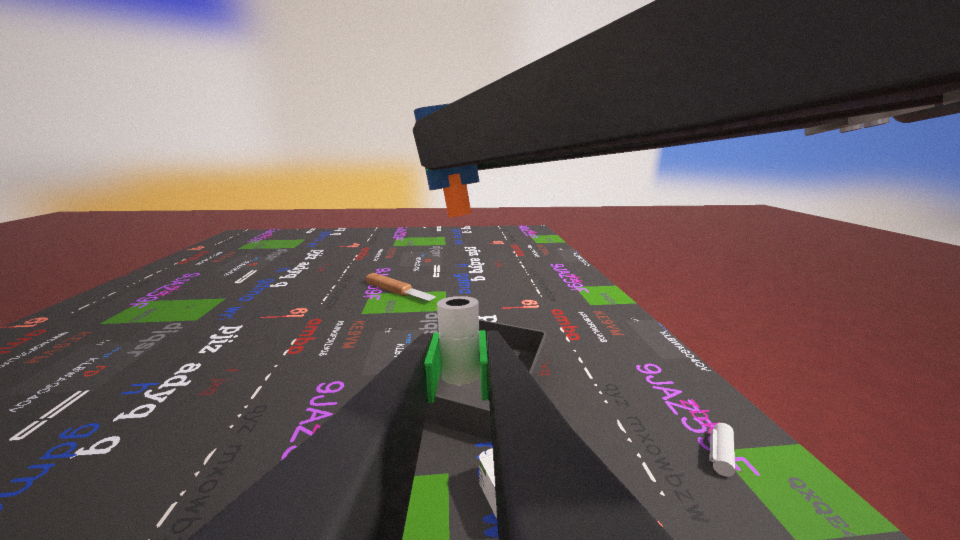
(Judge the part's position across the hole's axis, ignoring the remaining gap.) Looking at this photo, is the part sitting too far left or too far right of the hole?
It's sitting too far right.
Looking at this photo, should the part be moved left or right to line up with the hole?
It should be moved left.
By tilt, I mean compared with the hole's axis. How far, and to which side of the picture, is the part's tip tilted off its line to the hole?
8° to the right
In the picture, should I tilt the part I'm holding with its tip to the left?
Yes
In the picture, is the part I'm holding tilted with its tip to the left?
No
